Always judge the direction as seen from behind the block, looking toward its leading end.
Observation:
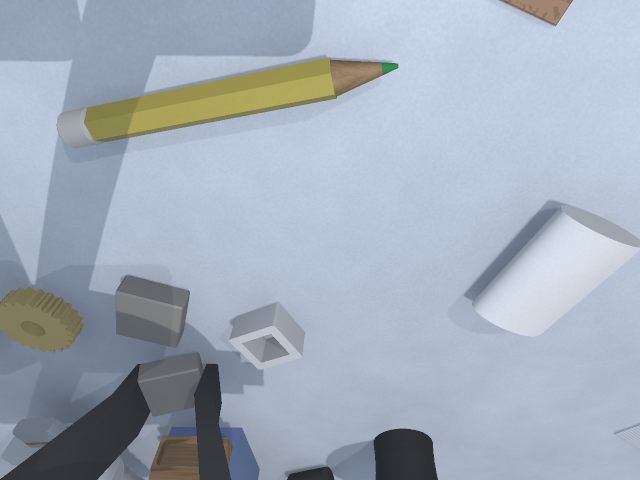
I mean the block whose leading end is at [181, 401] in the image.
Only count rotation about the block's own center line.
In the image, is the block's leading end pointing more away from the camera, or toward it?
Away
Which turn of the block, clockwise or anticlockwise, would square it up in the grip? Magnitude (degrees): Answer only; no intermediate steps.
14 degrees clockwise
